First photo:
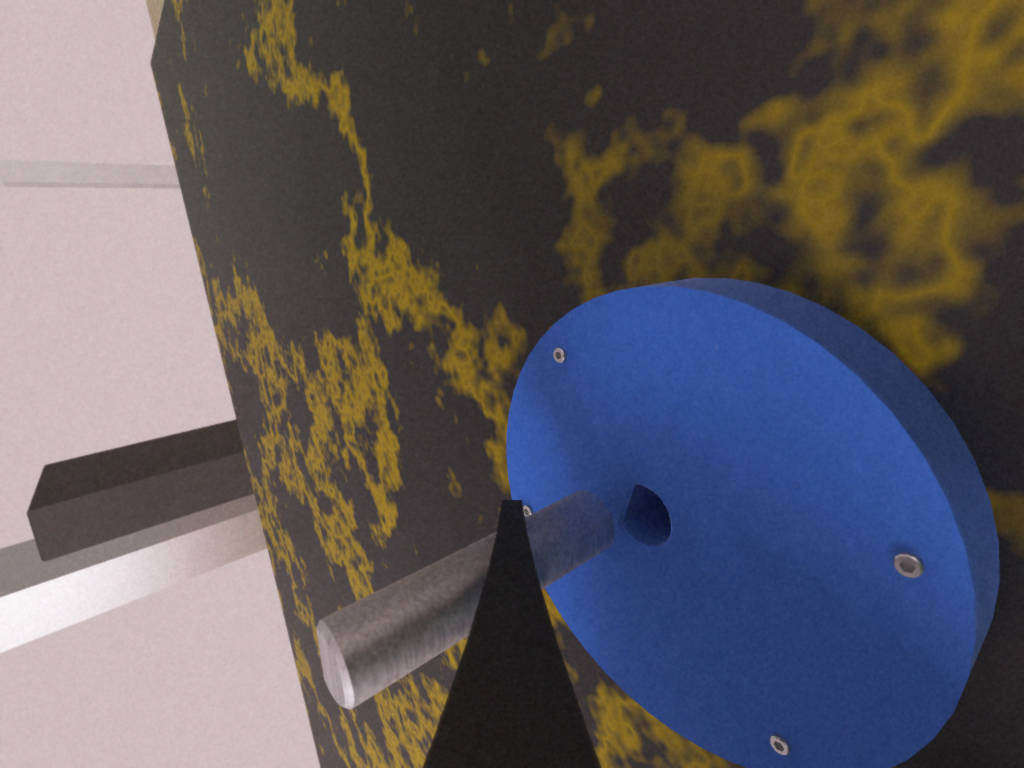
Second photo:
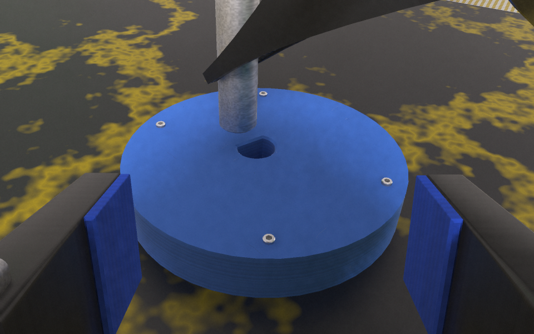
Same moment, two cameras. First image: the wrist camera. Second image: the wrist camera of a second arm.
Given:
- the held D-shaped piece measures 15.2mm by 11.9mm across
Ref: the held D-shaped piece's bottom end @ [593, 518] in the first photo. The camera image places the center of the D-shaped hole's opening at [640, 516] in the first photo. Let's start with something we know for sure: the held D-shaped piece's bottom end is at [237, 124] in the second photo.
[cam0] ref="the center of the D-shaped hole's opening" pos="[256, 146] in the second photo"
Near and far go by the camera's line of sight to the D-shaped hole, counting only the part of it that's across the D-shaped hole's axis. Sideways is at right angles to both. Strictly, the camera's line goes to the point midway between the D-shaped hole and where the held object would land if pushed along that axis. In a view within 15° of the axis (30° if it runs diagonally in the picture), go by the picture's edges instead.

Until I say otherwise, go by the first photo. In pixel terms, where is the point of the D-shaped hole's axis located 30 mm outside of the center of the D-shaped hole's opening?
[551, 570]
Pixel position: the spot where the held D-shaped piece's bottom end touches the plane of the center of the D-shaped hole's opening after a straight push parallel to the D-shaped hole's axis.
[611, 507]
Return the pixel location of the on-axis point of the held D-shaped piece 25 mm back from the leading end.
[515, 561]
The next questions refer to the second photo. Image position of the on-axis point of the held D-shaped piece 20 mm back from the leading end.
[237, 79]
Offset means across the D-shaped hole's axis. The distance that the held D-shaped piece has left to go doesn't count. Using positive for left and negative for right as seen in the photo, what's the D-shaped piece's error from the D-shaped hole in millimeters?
+7.5 mm
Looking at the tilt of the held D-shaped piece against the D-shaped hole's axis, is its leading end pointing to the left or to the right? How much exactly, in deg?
0°
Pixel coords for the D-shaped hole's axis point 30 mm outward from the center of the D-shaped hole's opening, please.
[257, 78]
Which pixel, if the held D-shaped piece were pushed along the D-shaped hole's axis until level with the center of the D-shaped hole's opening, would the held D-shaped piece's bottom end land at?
[238, 139]
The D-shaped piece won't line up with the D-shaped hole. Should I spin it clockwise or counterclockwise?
Spin it 12° clockwise.
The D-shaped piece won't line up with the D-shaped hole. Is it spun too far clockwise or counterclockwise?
It's spun 12° too far counterclockwise.
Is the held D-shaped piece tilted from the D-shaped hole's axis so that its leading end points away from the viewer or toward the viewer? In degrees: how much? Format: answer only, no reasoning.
0°
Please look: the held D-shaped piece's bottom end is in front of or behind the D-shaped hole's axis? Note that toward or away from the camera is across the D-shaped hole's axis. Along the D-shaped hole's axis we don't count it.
behind
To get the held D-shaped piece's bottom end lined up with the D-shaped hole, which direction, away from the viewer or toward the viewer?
toward
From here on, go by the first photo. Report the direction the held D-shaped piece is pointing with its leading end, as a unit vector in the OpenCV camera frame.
[0.76, -0.22, 0.61]
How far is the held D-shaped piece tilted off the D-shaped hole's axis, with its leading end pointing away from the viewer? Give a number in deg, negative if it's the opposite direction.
0
